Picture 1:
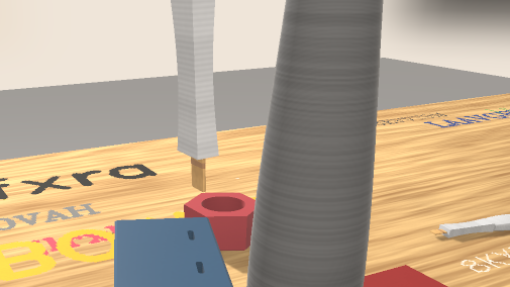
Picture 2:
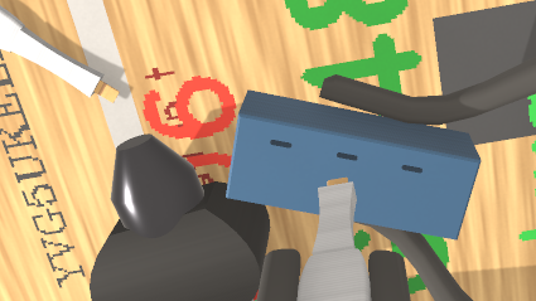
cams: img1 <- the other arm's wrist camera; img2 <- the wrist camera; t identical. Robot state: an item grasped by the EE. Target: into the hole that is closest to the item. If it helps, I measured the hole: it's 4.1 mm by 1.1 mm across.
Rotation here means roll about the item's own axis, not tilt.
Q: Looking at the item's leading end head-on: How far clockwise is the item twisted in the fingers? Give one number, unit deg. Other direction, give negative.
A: 12
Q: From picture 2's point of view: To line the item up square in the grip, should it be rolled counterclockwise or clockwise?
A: clockwise
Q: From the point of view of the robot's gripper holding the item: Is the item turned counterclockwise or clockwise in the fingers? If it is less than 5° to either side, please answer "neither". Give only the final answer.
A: counterclockwise
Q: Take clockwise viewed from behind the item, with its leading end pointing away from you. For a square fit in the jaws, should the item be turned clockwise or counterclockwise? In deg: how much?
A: 12° clockwise
